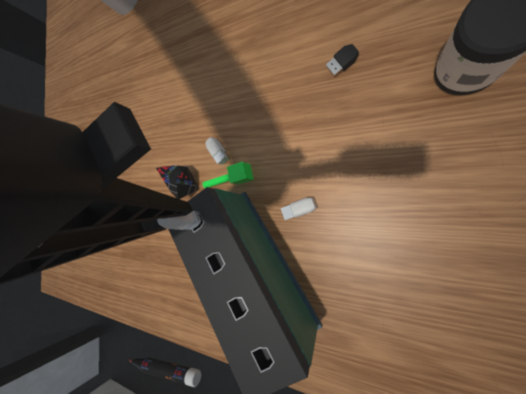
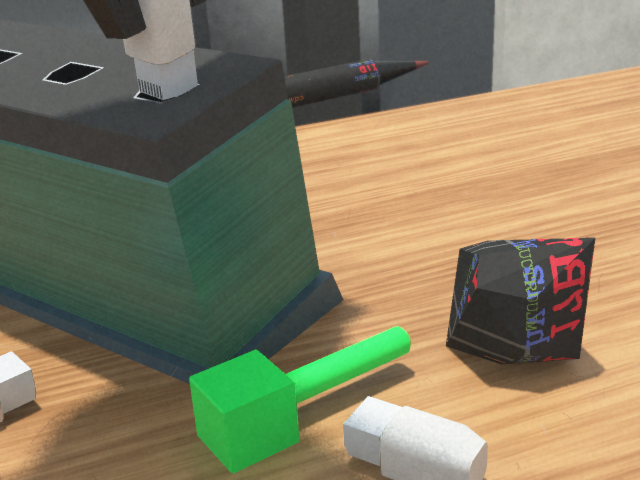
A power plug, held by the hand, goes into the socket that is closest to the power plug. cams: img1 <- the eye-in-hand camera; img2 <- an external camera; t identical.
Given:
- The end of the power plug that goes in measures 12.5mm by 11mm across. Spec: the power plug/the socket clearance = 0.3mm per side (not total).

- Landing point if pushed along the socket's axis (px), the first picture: (195, 219)
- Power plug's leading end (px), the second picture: (166, 88)
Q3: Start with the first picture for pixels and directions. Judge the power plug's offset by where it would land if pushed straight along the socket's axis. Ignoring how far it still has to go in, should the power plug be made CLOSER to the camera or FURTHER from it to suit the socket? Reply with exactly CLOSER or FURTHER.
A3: CLOSER
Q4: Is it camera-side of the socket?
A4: No.
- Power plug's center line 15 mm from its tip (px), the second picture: (158, 34)
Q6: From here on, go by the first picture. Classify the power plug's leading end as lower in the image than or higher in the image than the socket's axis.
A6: Higher
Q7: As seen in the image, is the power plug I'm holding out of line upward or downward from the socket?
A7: upward
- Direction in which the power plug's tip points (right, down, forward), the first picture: [0.38, 0.18, 0.91]
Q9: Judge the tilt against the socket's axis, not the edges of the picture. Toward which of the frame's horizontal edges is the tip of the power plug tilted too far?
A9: Toward the bottom edge
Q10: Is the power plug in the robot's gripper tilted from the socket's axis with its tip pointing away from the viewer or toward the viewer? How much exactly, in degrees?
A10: Toward, 4°
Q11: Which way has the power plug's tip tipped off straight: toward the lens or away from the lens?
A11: Toward the lens, by 4°.
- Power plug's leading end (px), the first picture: (194, 219)
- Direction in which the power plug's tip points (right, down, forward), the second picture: [0.03, 0.81, 0.59]
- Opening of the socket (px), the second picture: (163, 90)
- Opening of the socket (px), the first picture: (195, 221)
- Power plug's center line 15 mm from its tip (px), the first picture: (181, 217)
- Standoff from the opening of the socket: 0.9 mm
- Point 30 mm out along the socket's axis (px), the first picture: (169, 221)
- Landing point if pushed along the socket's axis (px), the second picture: (167, 91)
